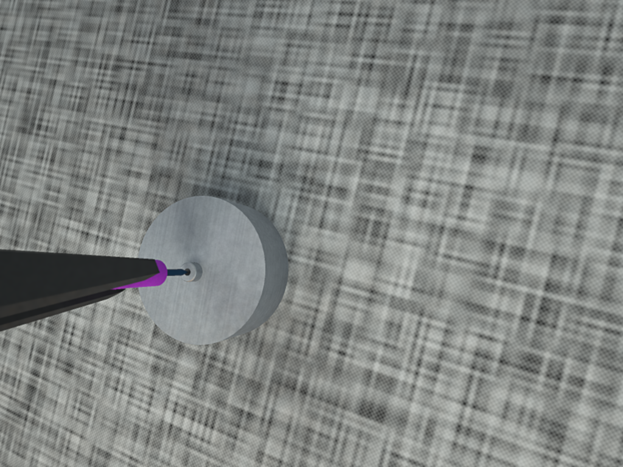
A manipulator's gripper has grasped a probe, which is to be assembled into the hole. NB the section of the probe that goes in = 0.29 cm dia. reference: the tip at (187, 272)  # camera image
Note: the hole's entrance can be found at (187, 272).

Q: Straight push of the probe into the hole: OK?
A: Yes. It's lined up and straight, so guide it straight in.
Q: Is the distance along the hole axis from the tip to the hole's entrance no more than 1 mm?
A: yes
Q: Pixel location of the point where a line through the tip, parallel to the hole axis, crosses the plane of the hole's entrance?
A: (187, 272)
